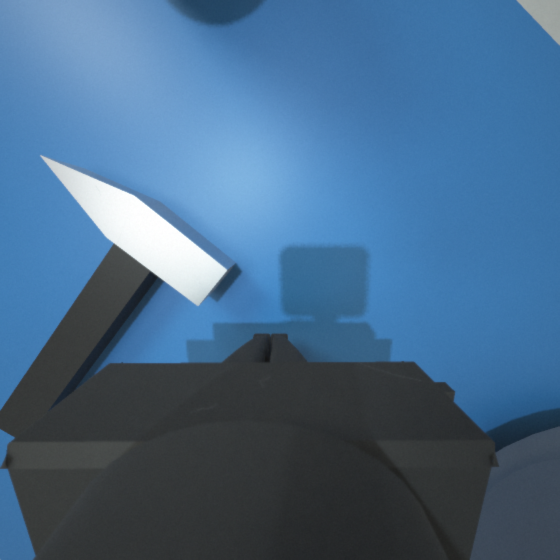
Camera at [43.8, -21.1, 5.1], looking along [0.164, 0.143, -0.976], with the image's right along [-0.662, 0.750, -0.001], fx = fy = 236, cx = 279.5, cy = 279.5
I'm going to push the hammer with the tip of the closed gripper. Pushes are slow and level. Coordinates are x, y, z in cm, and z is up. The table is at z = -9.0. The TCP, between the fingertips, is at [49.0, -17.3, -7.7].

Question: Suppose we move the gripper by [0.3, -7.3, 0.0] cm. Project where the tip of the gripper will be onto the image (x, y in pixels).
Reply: [166, 261]

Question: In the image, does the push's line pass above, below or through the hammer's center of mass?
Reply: Through it

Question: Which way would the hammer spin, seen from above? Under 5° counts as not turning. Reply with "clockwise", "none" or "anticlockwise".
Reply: none
